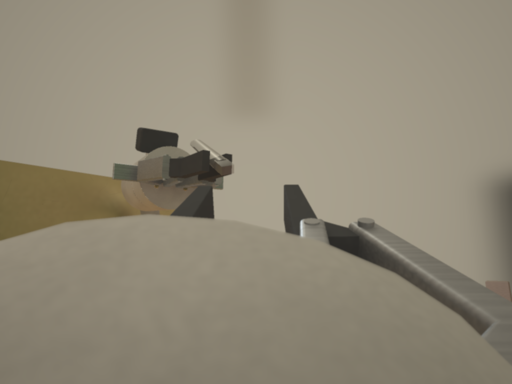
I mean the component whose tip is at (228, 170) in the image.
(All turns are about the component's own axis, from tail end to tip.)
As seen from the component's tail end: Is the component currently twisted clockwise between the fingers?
yes
